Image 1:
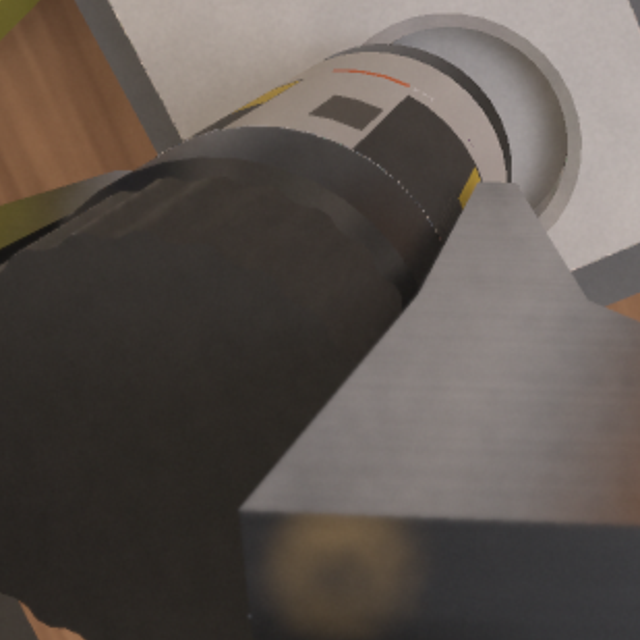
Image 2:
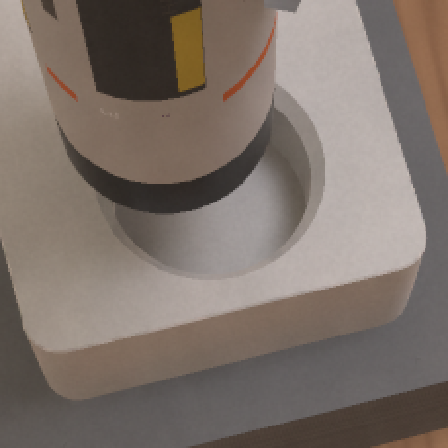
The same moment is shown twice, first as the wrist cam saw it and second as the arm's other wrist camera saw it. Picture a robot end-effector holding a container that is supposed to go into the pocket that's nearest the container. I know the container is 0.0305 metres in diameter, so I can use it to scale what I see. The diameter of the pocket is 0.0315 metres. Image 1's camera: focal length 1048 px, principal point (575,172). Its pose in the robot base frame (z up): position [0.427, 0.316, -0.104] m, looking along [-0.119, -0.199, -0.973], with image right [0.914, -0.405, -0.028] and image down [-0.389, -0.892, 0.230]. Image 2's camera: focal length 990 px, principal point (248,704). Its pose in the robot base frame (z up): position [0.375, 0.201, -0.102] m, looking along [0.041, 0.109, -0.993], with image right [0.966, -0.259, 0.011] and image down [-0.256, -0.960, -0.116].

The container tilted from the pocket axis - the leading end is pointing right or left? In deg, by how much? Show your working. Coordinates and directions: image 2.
Leading end at (167,120)
20 mm back along its center line: (152,10)
If it were straight, that would be at (155,6)
The difference has a component of 2.9 px left
At about 8.15 px/mm, that's 2.9 / 8.15 = 0.4 mm
Its back end leans asin(0.4 / 20) = 1° that way, so its leading end points right
So: right, 1°

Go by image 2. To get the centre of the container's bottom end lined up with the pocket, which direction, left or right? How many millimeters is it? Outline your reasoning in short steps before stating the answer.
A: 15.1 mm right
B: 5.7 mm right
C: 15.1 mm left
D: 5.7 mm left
Leading end at (167,120), pocket at (209,170)
Gap along the axis ≈ 9.6 mm
Pushed straight in, it lands at (171,165)
Its miss has a component of 37.4 px left
Scale that way ≈ 6.55 px/mm
Offset = 37.4 / 6.55 = 5.7 mm
So: B

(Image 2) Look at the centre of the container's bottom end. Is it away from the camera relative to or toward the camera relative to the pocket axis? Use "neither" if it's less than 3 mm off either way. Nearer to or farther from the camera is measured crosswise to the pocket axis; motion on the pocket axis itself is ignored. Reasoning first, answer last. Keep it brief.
Image 2: leading end at (167,120), pocket at (209,170)
Image 1: leading end at (393,162), pocket at (450,145)
Let g be the gap along the axis, d the offset away from image 2's camera, and s the offset to the right in image 2
s ≈ -5.7 mm
In image 2 it looks 6.4 mm out along the axis: 0.57 g + 0.82 d + 0.02 s = 6.4
In image 1 it looks 5.8 mm out along the axis: 0.25 g - 0.64 d - 0.73 s = 5.8
Solving: g = 9.7 mm, d = 1.2 mm
So: neither
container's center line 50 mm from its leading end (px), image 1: (264,318)
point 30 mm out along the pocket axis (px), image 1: (410,203)
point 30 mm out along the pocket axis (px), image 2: (202,10)
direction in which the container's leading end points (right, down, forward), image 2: [0.00, 0.09, 1.00]
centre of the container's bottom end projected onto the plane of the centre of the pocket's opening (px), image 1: (407,146)
